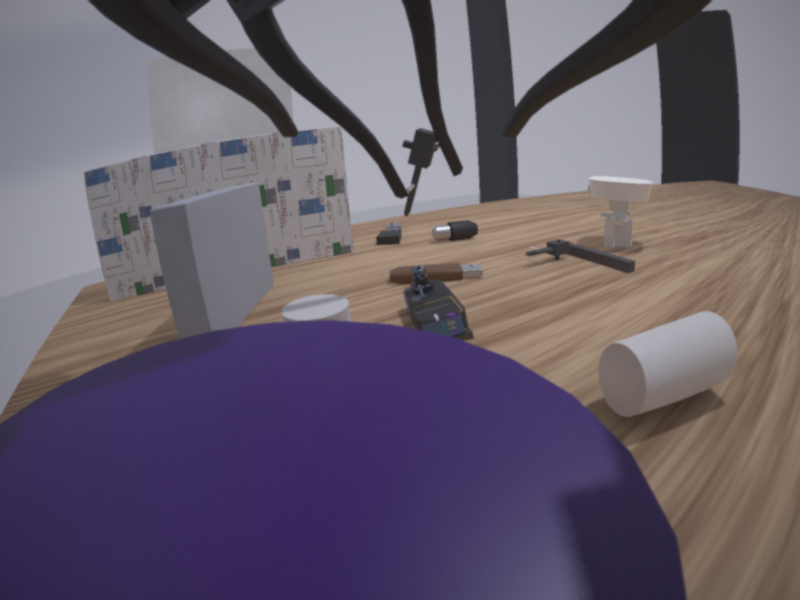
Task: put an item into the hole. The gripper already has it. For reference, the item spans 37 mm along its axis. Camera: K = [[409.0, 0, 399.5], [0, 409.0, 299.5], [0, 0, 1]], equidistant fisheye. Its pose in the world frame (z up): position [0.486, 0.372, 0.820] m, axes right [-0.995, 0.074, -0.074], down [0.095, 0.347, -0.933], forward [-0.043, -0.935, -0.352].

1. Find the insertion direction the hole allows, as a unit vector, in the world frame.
[-0.17, -0.01, -0.99]
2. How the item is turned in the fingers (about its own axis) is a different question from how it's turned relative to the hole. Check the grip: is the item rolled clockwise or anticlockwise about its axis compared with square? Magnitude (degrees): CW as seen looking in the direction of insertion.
Hard to tell from this view: somewhere between 52° clockwise and 1° anticlockwise. A closer look or another angle would help.
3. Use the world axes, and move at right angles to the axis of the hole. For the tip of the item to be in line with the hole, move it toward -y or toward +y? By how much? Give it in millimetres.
-y, 5.1 mm
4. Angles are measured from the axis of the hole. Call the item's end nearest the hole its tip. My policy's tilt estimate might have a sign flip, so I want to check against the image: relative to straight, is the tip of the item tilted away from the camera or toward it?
The tip is tilted away from the camera.
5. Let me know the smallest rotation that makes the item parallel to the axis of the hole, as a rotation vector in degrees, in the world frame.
[13, 26, -3]
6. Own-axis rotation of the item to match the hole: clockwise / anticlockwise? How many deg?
Unclear from this view: probably between 12° clockwise and 41° anticlockwise. A closer look or another angle would help.
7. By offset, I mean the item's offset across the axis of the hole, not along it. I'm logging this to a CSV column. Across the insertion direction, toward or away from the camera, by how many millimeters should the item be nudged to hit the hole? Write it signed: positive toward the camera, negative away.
-5.1
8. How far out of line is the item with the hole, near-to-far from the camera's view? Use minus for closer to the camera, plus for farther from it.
-5.1 mm
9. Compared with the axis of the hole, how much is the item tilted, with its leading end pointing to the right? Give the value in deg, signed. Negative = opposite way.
-26
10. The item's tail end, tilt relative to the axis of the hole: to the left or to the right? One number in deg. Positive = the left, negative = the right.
-26
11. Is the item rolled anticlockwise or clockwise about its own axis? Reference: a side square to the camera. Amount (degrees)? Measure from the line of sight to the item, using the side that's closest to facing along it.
Can't tell exactly from this view: probably between 30° clockwise and 24° anticlockwise. I'd look again from closer, or from another side.
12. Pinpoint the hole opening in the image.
[417, 268]
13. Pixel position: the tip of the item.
[406, 215]
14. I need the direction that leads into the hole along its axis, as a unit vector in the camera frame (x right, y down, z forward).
[0.24, 0.90, 0.37]
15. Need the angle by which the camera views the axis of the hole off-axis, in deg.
72°
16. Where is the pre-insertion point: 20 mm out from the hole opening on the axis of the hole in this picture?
[407, 226]
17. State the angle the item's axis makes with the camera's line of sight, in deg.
70°
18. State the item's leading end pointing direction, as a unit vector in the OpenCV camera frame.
[-0.22, 0.82, 0.53]
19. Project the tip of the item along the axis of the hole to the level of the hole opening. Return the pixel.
[420, 271]
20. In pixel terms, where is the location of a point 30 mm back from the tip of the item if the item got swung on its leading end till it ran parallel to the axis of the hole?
[388, 146]
